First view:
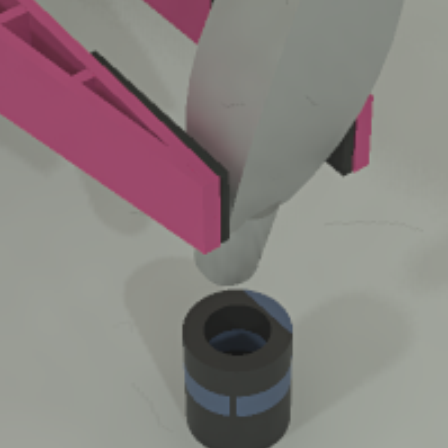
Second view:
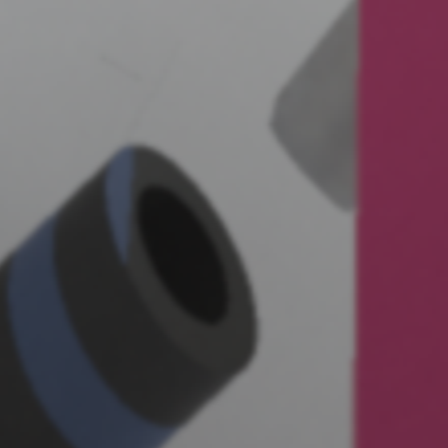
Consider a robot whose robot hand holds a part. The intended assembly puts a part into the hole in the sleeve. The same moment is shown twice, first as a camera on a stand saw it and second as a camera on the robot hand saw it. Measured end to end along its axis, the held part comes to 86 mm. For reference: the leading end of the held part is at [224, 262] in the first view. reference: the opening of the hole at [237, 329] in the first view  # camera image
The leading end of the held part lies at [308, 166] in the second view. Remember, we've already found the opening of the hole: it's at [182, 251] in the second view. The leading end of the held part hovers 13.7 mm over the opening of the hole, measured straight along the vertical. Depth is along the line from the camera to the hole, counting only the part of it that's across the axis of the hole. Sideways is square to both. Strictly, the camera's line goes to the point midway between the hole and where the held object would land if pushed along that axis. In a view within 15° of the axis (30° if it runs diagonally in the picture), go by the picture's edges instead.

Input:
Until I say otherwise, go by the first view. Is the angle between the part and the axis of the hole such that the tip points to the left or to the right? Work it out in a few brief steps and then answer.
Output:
Tip at [224, 262]
50 mm back along its center line: [288, 68]
If it were straight, that would be at [219, 3]
The difference has a component of 67.3 px to the right
At about 7.6 px/mm, that's 67.3 / 7.6 = 8.9 mm
Its rear end leans asin(8.9 / 50) = 10° that way, so its tip points to the left
Answer: Left
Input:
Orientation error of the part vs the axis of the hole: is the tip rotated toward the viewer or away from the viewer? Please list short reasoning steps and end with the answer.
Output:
If it were straight, the part would be seen about 44° from end-on
It's seen about 32° from end-on
Its rear end leans 44 - 32 = 12° toward the viewer, so its tip points away from the viewer
Answer: Away
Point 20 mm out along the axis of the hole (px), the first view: [236, 242]
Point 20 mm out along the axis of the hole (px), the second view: [358, 87]
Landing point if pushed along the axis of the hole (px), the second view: [186, 281]
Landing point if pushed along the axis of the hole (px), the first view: [225, 321]
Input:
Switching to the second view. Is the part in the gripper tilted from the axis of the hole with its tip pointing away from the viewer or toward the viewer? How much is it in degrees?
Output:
Toward, 14°
